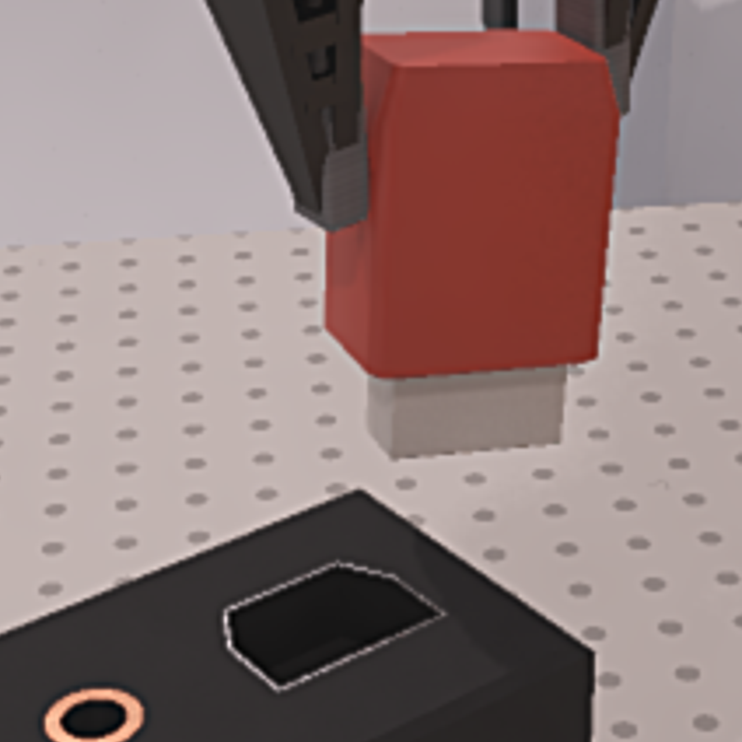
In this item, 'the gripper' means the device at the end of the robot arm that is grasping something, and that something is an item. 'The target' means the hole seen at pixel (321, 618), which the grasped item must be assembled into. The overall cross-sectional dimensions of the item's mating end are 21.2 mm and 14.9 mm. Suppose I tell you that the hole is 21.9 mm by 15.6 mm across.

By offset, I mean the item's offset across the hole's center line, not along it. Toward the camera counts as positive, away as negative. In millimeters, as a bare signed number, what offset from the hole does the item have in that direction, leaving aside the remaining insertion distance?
-25
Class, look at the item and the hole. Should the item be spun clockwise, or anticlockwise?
anticlockwise
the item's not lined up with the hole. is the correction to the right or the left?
to the left
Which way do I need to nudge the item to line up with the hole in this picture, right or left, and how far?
Left, 16 mm
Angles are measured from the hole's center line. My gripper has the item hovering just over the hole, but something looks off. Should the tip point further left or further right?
Further right.
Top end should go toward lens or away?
toward
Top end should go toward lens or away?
toward
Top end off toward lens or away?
away
